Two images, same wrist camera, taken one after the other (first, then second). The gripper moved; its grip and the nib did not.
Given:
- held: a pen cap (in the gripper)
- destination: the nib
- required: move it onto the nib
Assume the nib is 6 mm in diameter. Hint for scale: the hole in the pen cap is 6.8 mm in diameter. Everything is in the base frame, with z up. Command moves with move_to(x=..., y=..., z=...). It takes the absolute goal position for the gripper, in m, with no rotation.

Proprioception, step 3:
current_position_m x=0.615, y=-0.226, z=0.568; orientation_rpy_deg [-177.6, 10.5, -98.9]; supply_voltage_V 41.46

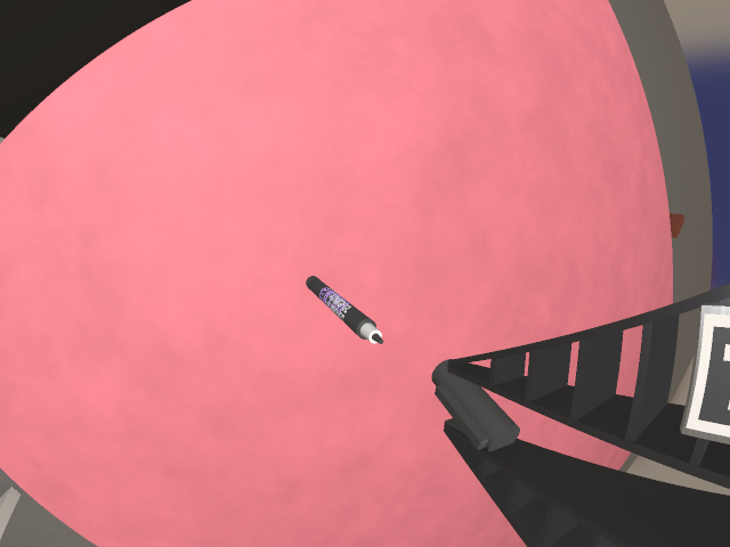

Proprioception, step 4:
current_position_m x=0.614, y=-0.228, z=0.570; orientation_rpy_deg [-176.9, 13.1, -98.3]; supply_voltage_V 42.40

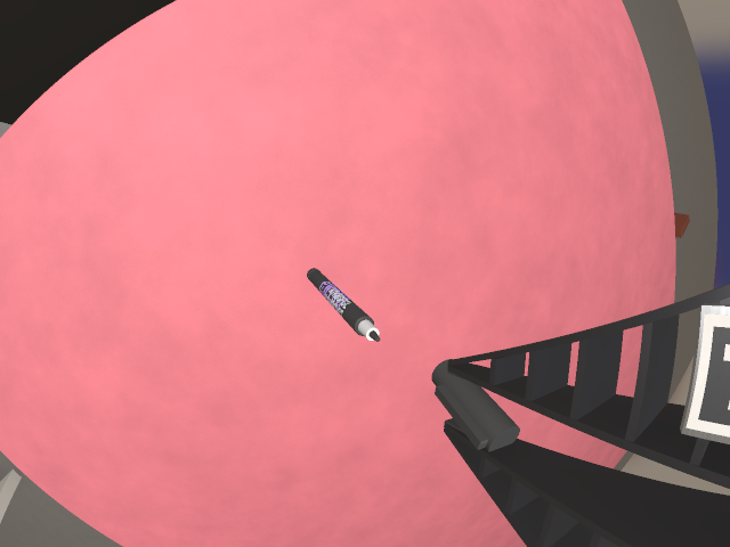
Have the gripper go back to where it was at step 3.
move_to(x=0.615, y=-0.226, z=0.568)
